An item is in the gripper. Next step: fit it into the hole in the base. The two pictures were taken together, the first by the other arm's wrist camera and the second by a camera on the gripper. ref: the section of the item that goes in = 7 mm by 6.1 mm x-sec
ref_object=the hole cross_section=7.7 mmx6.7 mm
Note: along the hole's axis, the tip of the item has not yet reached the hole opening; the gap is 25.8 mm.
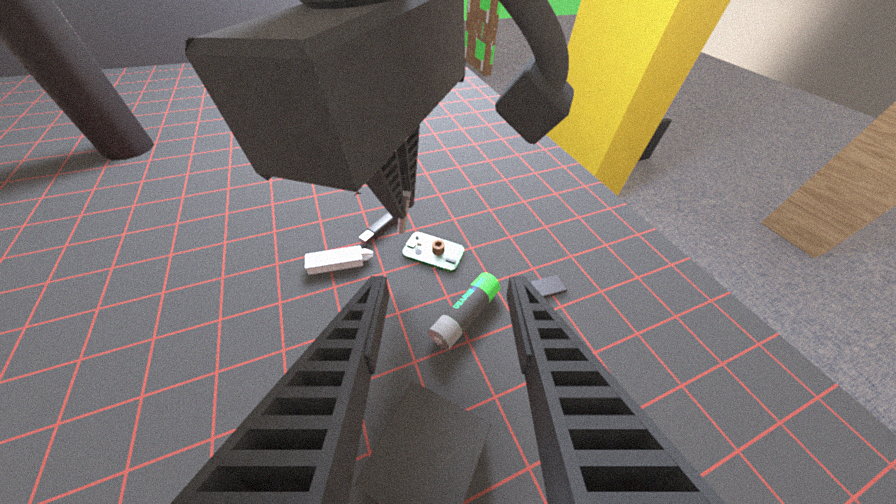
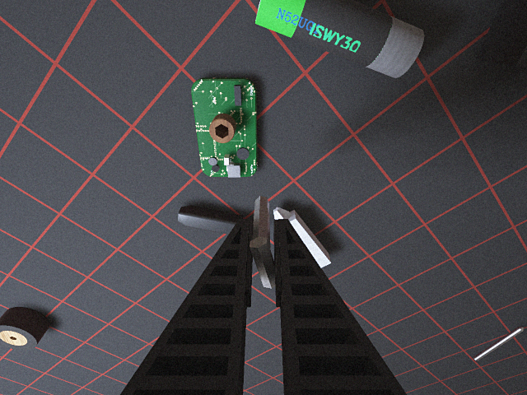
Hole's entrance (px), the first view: [438, 243]
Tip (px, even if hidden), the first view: [401, 231]
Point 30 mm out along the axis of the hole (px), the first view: [439, 220]
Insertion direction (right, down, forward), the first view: [-0.05, 0.65, 0.76]
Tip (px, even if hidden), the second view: [262, 201]
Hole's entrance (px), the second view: [221, 131]
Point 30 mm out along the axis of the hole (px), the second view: [212, 155]
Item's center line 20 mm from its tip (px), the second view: [261, 221]
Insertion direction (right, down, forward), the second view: [0.00, -0.54, 0.84]
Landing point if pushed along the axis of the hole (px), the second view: [262, 176]
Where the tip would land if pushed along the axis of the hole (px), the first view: [403, 251]

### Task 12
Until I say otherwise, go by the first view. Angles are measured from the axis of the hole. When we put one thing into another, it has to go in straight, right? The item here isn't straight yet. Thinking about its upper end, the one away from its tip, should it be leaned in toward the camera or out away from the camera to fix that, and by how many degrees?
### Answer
Out away from the camera, 4 degrees.

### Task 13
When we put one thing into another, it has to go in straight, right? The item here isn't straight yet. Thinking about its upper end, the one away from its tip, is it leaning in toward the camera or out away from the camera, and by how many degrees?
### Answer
In toward the camera, 4 degrees.

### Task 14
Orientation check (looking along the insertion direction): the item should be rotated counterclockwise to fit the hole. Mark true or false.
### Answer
False

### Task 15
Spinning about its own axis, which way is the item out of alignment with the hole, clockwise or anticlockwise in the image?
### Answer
It's out anticlockwise.

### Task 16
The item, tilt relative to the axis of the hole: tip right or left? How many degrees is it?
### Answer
8 deg left

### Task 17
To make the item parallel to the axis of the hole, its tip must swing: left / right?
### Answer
Right

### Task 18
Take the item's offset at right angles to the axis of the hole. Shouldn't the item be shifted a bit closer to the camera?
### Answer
No

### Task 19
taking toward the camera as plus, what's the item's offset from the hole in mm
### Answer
+7.7 mm

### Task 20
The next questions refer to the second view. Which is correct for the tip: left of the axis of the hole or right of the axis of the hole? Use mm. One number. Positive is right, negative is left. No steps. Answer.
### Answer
25.3

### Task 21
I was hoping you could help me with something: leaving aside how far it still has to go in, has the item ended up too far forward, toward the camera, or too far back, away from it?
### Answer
back

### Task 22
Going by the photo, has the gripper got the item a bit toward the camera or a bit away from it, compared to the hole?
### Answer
A bit away from the camera, 22.1 mm.
